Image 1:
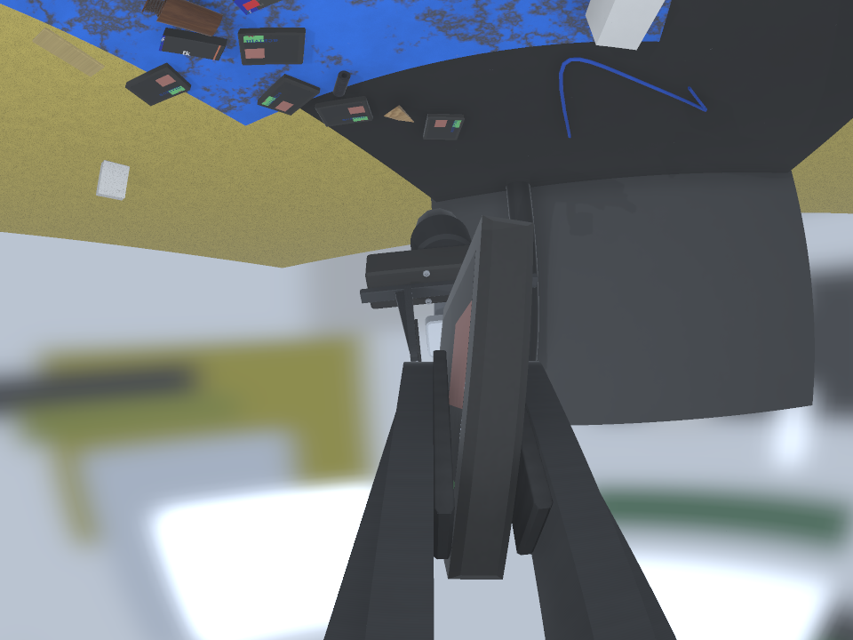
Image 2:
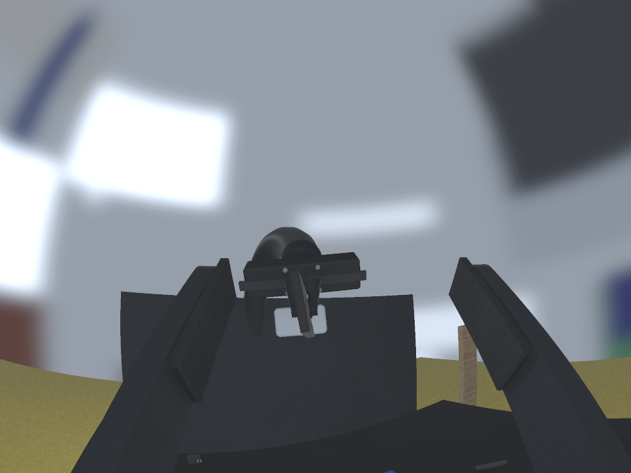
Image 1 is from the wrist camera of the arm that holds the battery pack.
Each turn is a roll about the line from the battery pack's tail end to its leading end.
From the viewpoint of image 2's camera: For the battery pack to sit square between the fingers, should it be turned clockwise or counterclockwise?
Clockwise

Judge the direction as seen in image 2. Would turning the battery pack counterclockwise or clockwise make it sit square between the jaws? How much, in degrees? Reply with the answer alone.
6° clockwise

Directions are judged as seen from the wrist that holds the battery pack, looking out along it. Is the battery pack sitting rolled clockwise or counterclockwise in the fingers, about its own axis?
Clockwise
